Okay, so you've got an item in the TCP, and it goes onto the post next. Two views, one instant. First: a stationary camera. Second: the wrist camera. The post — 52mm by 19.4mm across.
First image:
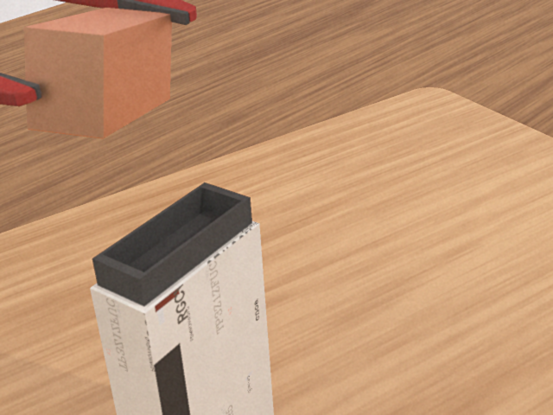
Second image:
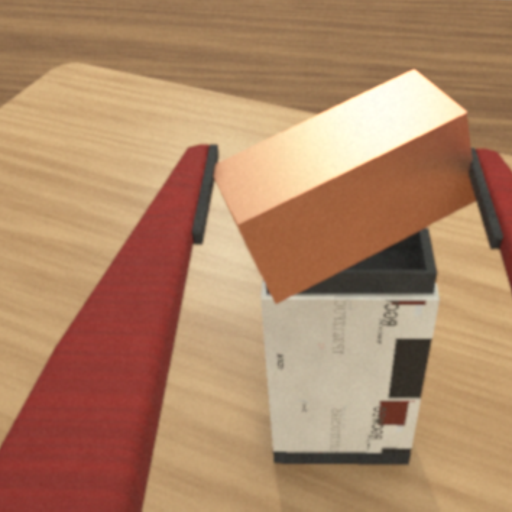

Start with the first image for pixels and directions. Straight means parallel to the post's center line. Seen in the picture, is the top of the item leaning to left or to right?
right
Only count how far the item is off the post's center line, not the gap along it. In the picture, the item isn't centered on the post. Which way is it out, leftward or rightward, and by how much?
Leftward, 16 mm
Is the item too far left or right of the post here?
left
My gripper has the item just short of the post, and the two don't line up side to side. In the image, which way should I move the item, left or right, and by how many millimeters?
Right, 16 mm
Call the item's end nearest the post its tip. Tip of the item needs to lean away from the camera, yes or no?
Yes
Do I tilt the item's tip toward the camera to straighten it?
No.
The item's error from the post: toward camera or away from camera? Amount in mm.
Away from camera, 17 mm.
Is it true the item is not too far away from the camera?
No
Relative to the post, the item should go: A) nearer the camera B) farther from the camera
A
